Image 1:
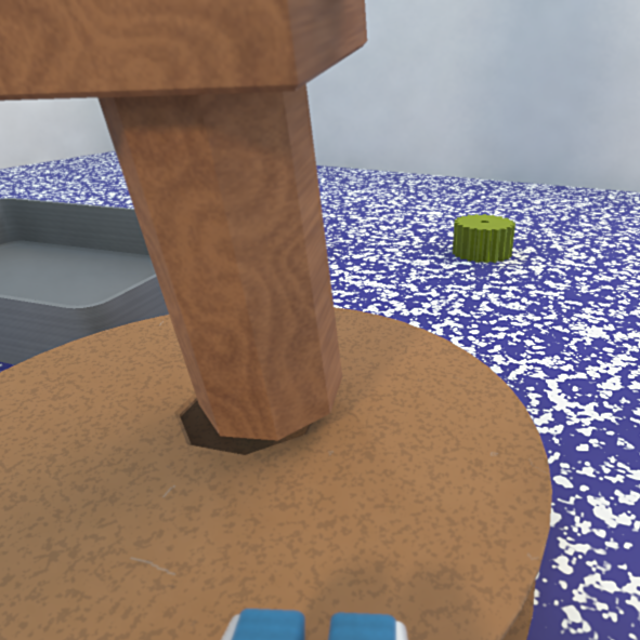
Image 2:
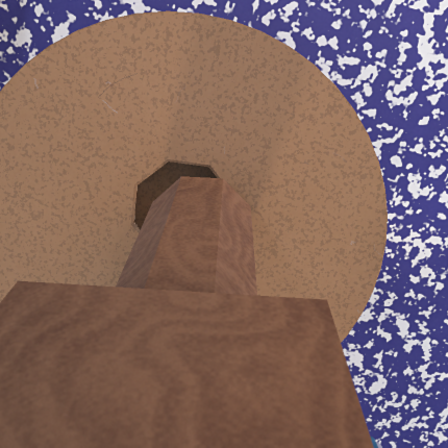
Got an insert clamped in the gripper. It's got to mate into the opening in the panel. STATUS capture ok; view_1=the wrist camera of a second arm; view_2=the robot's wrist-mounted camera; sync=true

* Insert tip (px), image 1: (272, 390)
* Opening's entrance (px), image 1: (251, 406)
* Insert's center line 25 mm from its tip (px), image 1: (255, 312)
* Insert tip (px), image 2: (201, 222)
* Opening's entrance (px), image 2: (182, 211)
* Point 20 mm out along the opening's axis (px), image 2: (178, 229)
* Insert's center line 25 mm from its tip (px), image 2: (195, 258)
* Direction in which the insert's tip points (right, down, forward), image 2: [0.06, -0.40, 0.92]
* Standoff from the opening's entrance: 7 mm
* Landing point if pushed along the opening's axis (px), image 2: (201, 216)
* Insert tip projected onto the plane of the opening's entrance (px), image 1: (274, 412)

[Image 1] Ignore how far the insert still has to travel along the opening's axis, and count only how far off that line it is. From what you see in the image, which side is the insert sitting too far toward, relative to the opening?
The right

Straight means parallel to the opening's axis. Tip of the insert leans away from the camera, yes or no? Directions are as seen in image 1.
Yes

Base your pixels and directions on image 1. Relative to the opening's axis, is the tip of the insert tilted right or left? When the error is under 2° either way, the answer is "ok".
Right

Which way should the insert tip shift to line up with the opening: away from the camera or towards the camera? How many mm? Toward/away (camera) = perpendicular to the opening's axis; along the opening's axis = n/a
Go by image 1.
5 mm away

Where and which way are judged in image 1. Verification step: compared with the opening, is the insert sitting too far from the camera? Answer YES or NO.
NO

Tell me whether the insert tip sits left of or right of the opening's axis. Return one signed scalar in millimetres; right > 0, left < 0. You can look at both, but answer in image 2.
8

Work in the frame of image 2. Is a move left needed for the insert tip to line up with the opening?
Yes
